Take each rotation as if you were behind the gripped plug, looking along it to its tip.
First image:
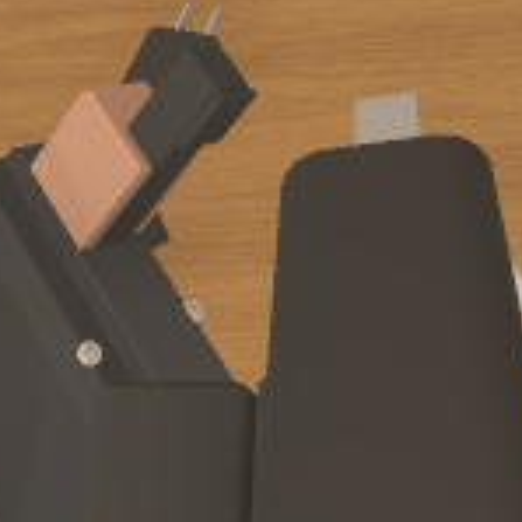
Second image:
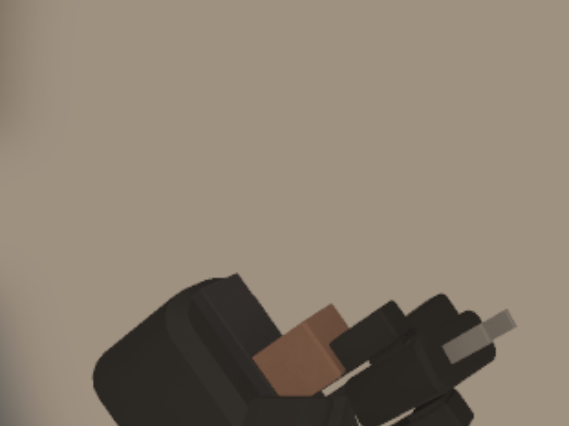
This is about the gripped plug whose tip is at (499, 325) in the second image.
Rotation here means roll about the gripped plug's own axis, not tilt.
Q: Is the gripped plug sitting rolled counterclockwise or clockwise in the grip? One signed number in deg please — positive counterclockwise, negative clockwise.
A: 10.9

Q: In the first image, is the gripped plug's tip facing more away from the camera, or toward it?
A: Away
